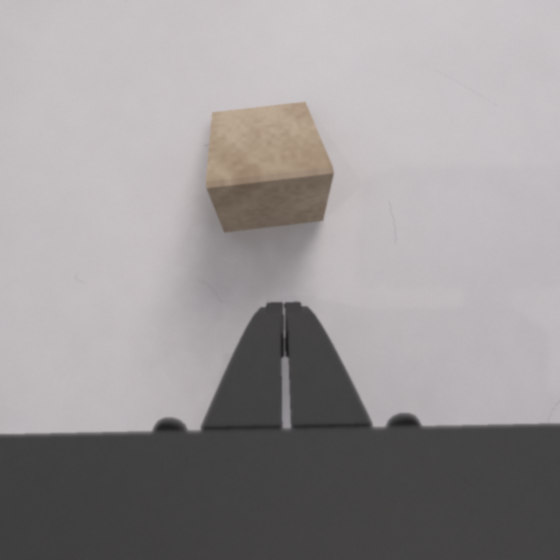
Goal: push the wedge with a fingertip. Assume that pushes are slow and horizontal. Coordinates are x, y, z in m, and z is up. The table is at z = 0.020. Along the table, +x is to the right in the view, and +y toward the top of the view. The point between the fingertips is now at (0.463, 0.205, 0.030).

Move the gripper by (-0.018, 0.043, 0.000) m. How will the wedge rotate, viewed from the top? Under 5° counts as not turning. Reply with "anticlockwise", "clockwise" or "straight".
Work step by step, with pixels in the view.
The push goes from (284, 313) to (230, 190).
In the view, it goes mostly up.
The center of mass is at (266, 166).
The push's line passes left of the center of mass.
Pushing up, left of the center of mass, turns it clockwise.
Answer: clockwise

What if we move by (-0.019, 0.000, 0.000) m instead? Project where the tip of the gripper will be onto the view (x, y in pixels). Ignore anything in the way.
(225, 313)
